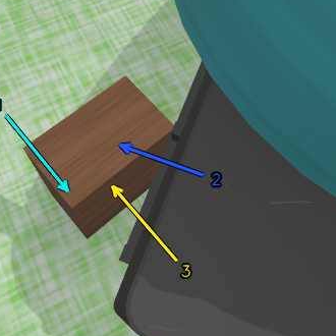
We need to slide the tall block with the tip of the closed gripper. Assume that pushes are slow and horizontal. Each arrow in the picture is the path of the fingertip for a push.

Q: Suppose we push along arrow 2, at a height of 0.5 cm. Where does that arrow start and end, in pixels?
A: From (202, 174) to (121, 145)

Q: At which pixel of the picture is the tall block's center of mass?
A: (104, 166)

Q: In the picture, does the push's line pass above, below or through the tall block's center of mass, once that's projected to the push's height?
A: Above it

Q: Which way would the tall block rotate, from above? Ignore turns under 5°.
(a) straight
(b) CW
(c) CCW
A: c
